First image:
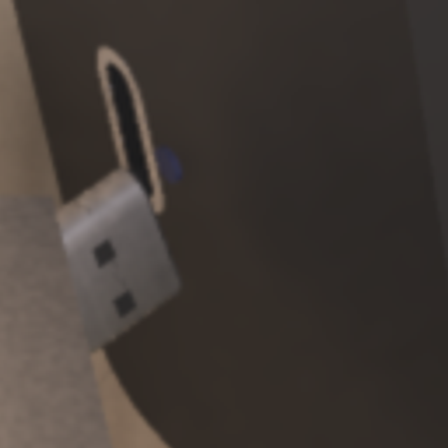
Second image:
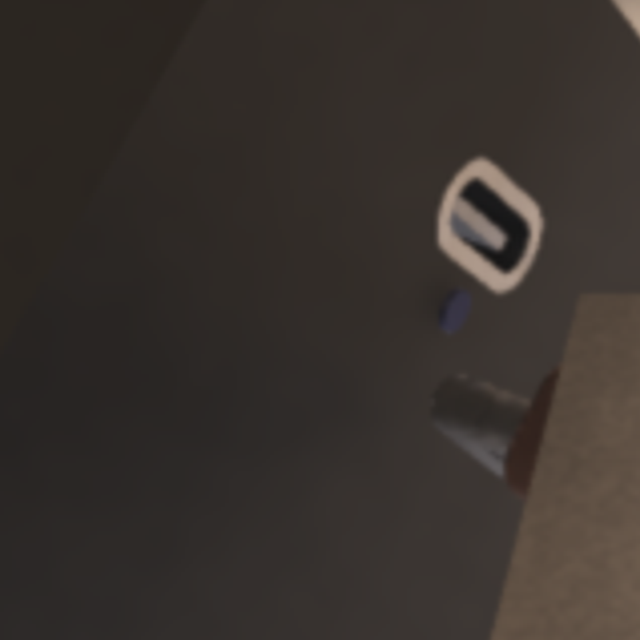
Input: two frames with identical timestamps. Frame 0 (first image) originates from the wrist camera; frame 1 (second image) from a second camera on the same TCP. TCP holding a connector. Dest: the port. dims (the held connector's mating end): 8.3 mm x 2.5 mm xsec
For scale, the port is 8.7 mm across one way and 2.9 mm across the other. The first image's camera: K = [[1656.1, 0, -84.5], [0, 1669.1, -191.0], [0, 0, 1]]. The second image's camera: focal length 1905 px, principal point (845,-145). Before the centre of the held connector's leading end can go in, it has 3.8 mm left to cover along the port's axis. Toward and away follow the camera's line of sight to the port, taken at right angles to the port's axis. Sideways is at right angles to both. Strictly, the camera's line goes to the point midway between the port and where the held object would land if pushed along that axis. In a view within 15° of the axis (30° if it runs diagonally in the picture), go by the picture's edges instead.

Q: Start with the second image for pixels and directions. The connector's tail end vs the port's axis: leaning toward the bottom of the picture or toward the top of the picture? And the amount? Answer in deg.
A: 1 degree up
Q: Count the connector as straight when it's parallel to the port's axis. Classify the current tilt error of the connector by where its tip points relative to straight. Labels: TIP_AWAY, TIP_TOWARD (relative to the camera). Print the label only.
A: TIP_AWAY
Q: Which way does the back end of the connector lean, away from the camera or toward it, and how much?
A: Toward the camera, 9 degrees.
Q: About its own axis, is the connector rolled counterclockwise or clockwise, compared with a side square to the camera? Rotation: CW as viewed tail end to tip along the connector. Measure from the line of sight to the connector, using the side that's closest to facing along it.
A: Clockwise
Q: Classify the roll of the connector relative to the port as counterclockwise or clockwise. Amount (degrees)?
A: 5 degrees clockwise
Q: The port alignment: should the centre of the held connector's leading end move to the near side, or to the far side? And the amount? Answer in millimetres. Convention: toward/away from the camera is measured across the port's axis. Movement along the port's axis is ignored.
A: 0.9 mm to the far side
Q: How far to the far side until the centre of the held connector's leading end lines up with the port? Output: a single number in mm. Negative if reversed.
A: 0.9
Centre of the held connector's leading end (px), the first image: (154,227)
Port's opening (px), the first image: (130,130)
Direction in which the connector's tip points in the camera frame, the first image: [0.83, -0.49, 0.25]
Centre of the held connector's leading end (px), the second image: (477,424)
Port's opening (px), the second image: (491,226)
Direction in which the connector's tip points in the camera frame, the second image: [-0.85, -0.15, 0.51]
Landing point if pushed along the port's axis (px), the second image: (410,396)
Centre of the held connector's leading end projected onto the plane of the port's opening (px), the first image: (216,196)
